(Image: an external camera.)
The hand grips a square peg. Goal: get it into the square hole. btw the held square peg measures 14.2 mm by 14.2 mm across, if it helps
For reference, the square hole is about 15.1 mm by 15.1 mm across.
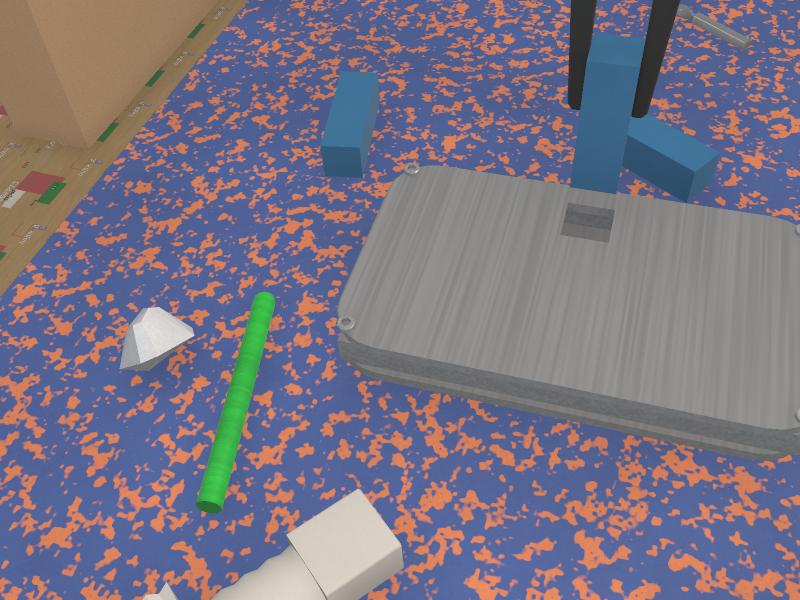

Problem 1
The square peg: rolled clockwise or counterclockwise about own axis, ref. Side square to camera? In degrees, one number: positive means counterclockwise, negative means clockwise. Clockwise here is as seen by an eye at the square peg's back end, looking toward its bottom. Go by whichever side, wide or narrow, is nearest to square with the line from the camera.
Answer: -2.0
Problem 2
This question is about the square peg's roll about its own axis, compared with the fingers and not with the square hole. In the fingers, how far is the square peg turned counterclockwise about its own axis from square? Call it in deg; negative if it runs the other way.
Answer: 0.0
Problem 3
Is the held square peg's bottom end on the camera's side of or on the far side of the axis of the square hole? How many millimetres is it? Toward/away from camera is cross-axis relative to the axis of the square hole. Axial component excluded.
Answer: 10 mm to the far side
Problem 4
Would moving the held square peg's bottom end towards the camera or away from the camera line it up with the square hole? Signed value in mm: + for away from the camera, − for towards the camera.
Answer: -10
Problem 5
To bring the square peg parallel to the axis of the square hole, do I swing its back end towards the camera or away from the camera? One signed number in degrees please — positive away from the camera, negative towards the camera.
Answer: -0.6
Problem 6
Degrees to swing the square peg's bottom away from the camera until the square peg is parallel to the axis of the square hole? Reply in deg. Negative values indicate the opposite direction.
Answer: 0.6
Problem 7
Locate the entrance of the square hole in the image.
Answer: [587, 222]
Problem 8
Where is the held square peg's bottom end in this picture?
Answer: [596, 176]
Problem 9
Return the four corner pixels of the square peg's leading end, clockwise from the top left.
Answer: [576, 158], [621, 165], [616, 194], [569, 187]
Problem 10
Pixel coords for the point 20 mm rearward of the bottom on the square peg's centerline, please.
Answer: [604, 124]
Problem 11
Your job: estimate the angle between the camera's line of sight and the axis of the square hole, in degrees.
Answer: 46.2
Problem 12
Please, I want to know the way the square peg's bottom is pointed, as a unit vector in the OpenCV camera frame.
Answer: [0.05, 0.66, 0.75]
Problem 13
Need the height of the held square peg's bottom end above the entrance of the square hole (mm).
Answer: 10
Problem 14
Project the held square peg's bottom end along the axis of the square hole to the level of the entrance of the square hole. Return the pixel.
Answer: [592, 200]
